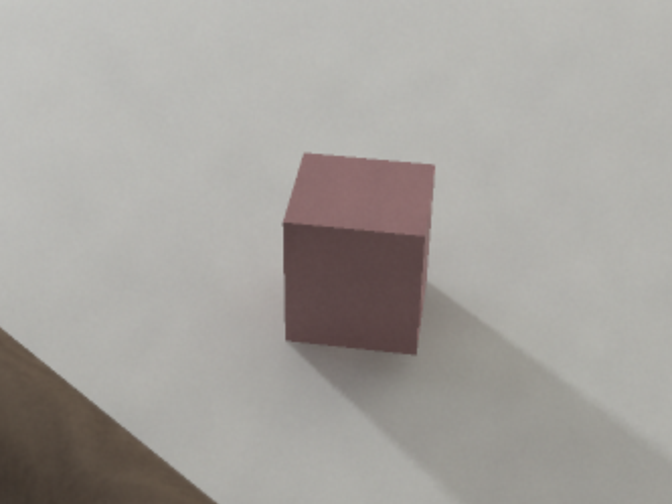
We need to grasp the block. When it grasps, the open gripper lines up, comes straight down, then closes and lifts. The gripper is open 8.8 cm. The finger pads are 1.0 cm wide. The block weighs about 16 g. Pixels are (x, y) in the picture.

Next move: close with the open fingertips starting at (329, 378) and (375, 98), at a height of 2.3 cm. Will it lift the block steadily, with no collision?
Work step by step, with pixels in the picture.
Way in: clear.
The fingers overlap it by 0.6 cm from their tips.
Width at the pads: 2.2 cm
Once gripped, the pads press on it head-on.
Weight: about 16 g
Center of mass: (359, 253), 0.1 cm horizontally from the middle of where it's gripped
The pads can hold that.
Answer: Yes.
